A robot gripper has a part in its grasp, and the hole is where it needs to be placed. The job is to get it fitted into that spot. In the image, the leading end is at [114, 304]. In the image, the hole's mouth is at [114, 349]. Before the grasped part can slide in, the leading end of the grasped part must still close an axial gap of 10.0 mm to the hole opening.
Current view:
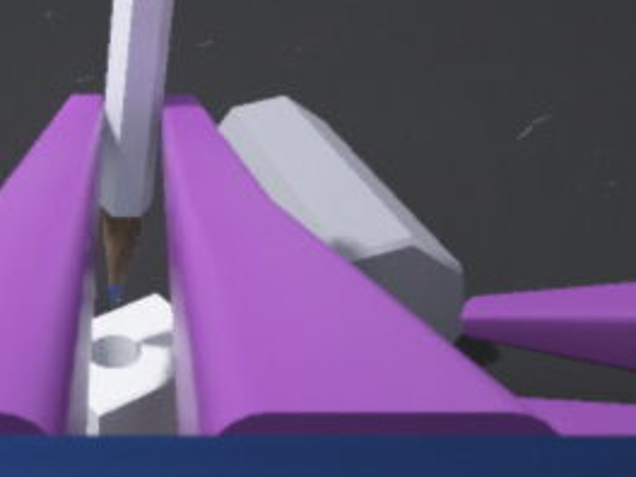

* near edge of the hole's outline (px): [114, 367]
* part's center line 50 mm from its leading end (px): [135, 83]
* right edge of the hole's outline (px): [142, 349]
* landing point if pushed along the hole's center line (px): [114, 349]
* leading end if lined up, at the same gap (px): [114, 305]

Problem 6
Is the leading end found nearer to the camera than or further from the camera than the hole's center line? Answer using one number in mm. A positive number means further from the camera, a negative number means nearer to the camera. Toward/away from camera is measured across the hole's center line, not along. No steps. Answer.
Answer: +0.1

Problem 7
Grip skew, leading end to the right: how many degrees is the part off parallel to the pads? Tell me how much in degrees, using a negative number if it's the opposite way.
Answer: -5

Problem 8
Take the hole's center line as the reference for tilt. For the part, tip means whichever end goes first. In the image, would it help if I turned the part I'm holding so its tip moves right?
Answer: Yes

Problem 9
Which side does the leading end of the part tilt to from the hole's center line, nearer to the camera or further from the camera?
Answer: further

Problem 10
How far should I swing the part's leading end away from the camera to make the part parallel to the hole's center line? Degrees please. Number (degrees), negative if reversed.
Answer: -9
